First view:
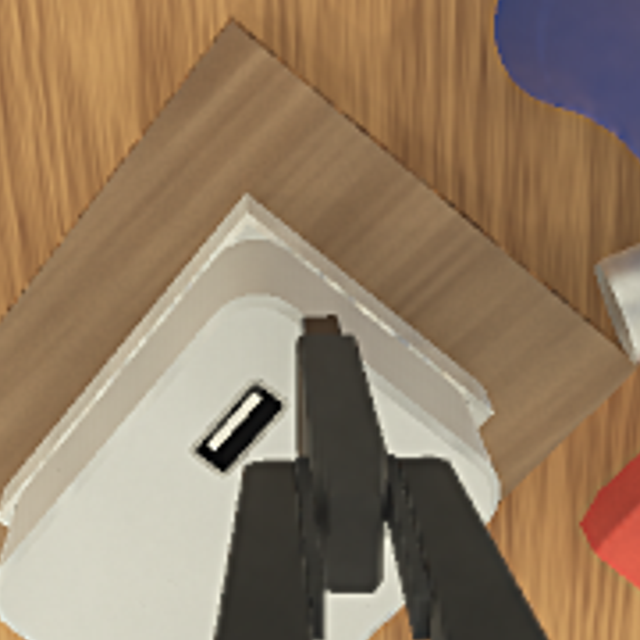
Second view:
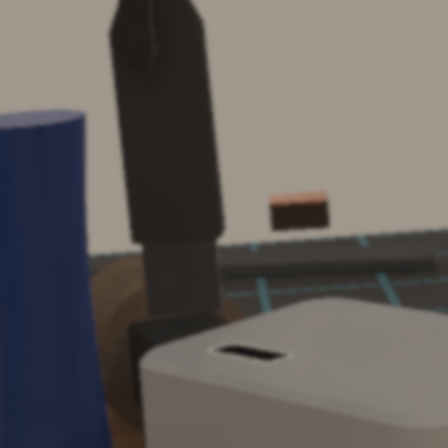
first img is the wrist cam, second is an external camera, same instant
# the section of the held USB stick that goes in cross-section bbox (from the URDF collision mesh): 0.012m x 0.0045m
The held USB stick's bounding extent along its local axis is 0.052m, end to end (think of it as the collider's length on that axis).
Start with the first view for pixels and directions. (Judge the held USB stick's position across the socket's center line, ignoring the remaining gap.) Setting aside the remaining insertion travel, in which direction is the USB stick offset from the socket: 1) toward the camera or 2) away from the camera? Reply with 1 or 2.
1
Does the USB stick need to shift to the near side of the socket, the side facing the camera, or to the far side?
far
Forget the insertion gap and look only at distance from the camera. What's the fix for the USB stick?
Move it away from the camera.
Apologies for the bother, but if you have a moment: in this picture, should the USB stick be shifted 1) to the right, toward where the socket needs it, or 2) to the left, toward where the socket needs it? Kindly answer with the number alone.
2
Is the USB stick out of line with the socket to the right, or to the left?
right
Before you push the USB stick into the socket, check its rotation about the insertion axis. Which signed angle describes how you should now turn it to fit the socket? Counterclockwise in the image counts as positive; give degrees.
-41°
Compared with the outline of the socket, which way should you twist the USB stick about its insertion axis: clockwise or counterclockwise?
Twist it clockwise.
